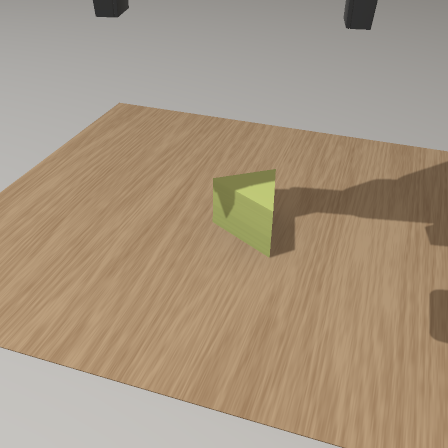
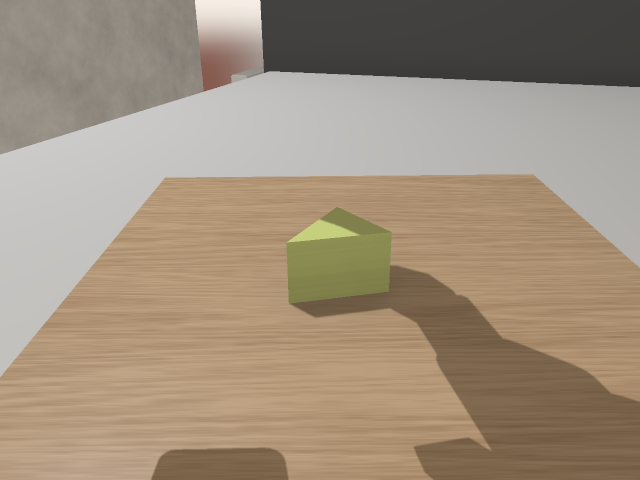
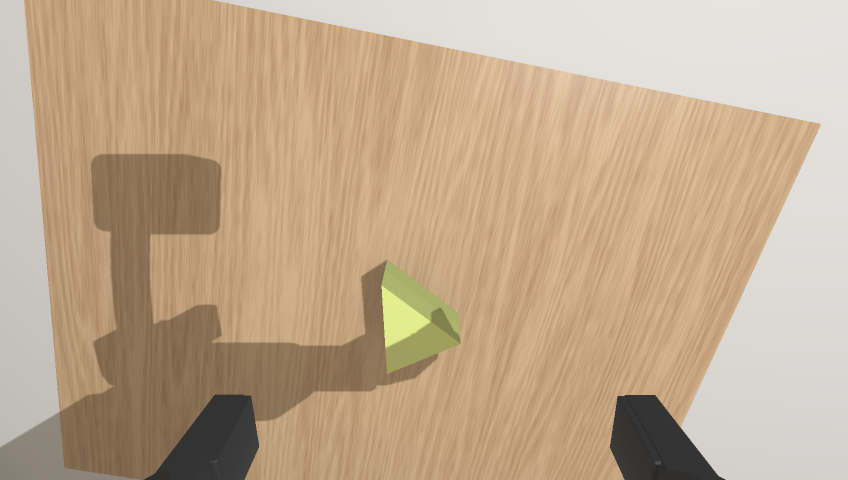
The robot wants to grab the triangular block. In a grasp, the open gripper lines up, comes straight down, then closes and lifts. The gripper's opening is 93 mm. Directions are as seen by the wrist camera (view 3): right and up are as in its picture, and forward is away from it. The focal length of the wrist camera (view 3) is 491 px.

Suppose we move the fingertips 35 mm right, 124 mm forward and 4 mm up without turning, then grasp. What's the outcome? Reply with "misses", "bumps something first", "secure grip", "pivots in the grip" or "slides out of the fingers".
bumps something first

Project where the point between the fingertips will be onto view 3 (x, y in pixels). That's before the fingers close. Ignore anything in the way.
[496, 324]

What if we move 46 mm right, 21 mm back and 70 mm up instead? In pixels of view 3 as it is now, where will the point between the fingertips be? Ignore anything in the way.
[645, 137]

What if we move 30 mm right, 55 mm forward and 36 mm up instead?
[510, 271]

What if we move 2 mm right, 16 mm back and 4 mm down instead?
[445, 461]

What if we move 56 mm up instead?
[433, 207]

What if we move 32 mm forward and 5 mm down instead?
[431, 401]
